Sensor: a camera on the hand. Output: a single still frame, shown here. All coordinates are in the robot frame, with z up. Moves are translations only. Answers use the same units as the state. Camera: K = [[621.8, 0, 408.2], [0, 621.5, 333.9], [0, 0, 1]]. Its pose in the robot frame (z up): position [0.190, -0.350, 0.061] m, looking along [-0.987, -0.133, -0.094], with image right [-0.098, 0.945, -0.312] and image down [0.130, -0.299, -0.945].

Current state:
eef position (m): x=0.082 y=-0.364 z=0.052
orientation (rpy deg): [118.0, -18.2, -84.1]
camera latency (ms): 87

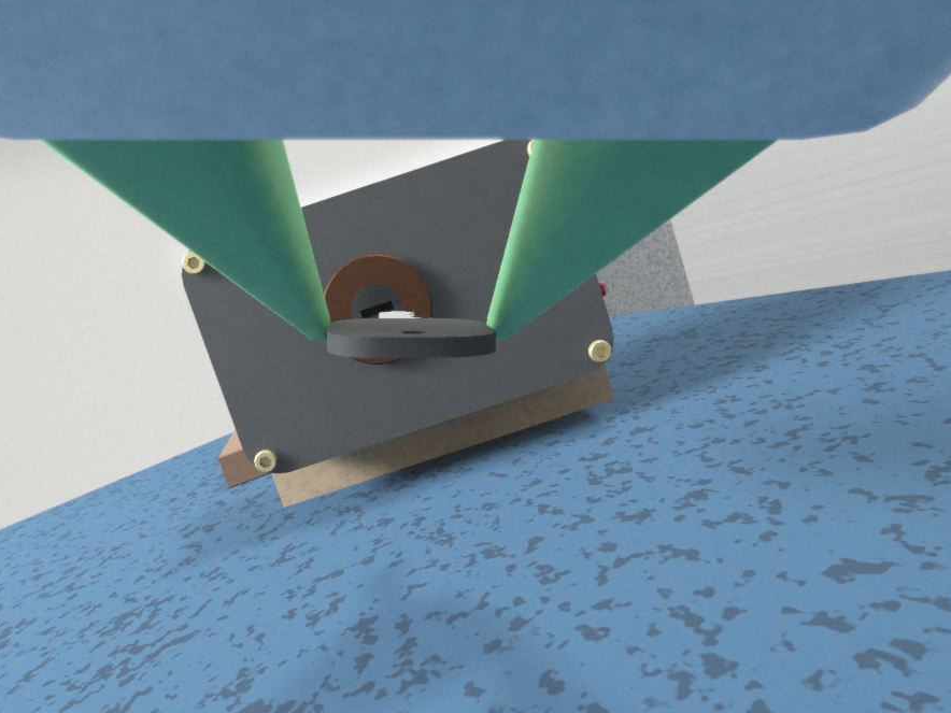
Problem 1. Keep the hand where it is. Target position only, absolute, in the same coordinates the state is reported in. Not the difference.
x=0.082 y=-0.364 z=0.052
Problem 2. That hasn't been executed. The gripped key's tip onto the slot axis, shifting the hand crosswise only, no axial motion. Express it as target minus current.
x=0.001 y=-0.006 z=0.001
